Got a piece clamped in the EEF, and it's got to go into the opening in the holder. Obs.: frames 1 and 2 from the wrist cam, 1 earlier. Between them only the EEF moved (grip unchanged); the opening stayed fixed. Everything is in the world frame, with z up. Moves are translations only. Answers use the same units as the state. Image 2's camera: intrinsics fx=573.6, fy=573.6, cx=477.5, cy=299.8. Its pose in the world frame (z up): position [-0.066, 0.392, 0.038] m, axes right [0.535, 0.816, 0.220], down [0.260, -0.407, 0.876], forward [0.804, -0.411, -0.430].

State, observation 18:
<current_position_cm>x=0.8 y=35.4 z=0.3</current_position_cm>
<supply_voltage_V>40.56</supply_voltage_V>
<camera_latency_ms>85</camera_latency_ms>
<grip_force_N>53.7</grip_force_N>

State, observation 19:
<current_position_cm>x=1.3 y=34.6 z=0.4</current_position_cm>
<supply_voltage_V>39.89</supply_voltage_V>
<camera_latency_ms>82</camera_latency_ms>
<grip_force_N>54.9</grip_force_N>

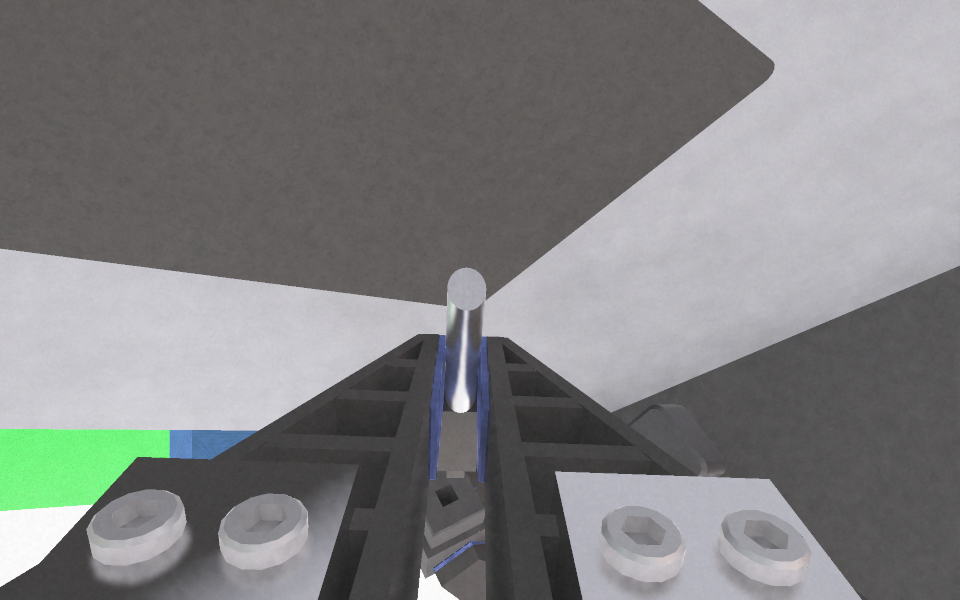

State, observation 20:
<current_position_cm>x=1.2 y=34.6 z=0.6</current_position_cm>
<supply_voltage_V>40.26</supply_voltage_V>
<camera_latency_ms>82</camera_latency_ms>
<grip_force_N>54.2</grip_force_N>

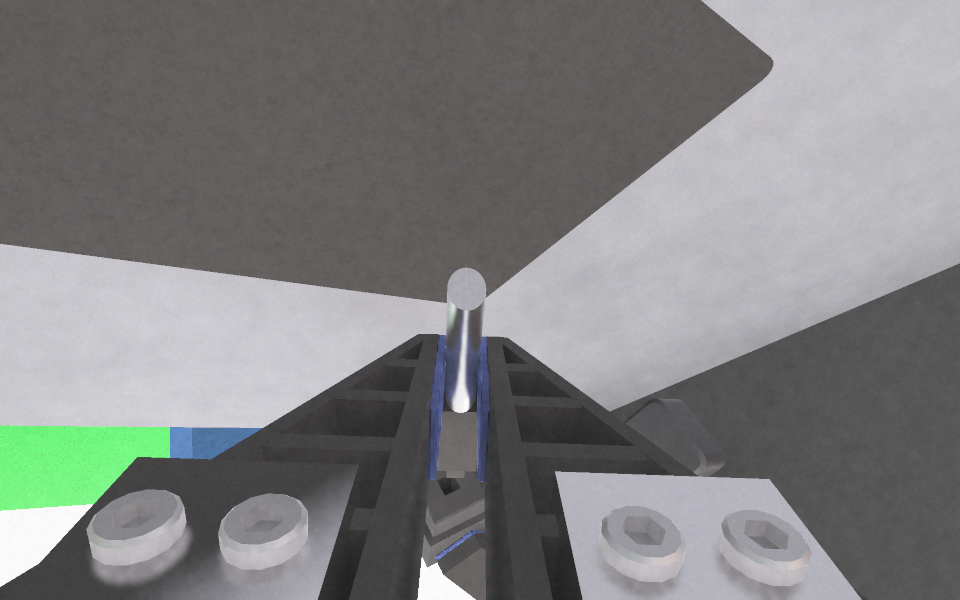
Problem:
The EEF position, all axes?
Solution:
x=1.2 y=34.6 z=0.6
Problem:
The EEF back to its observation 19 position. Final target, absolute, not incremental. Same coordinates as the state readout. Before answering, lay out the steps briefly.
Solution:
Now at x=1.2 y=34.6 z=0.6
Move by x=0.1 y=0.0 z=-0.2
x: 1.2 + 0.1 = 1.3
y: 34.6 + 0.0 = 34.6
z: 0.6 - 0.2 = 0.4
Answer: x=1.3 y=34.6 z=0.4
